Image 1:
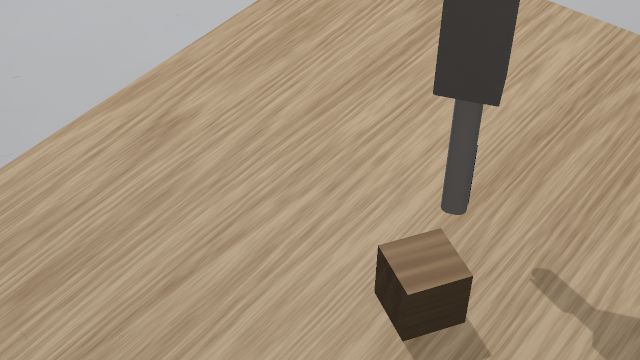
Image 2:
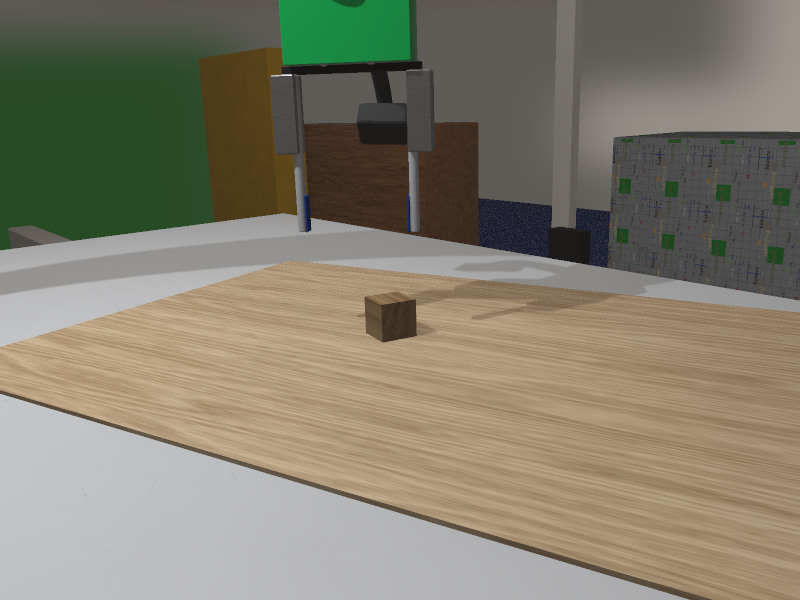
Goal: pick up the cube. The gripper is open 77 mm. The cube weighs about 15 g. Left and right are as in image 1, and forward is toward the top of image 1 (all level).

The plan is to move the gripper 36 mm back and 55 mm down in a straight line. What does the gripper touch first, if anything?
Nothing
